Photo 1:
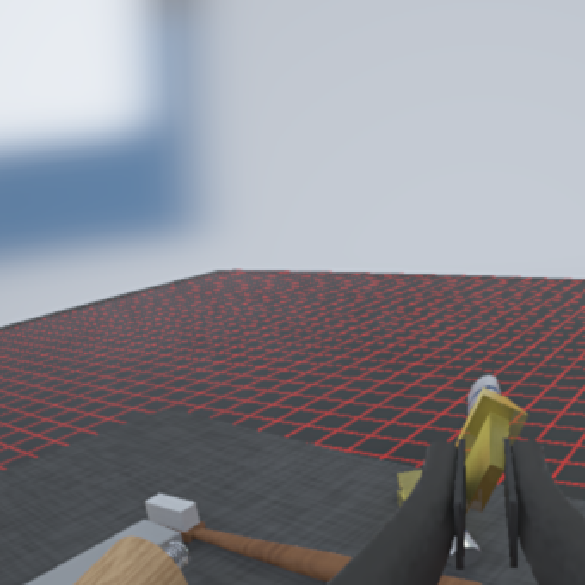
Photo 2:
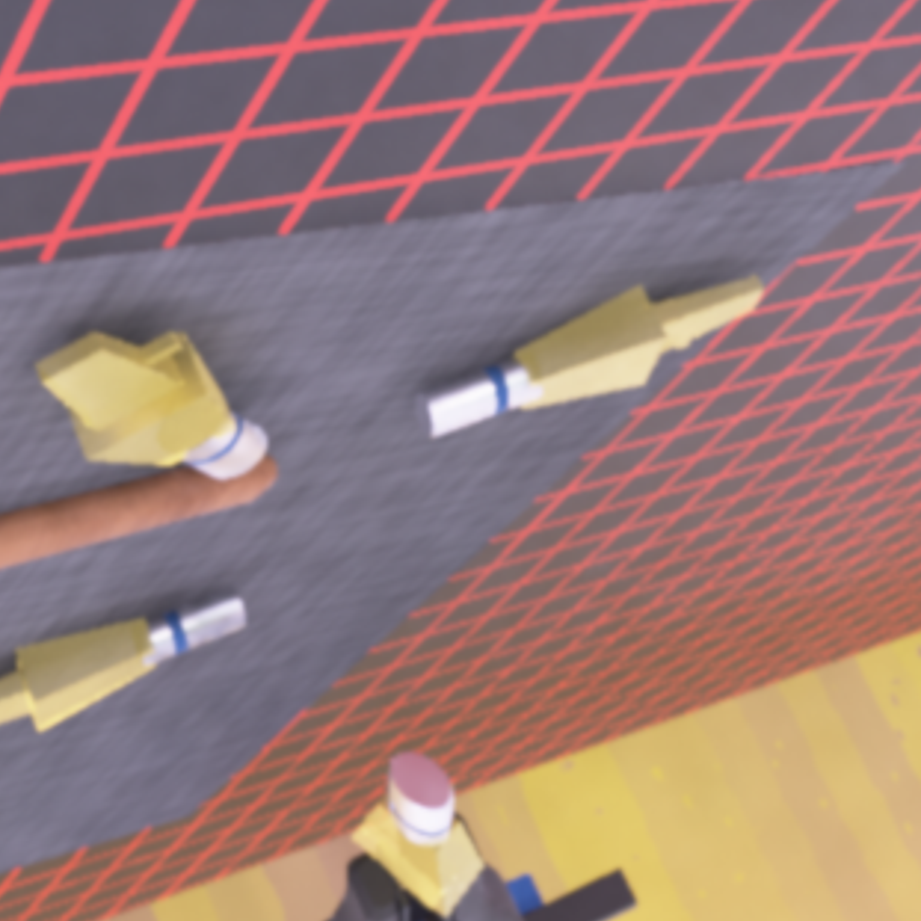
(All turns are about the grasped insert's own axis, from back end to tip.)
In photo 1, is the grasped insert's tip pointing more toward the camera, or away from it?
Away
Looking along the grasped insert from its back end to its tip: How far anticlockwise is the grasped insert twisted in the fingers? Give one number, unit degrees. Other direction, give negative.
-27
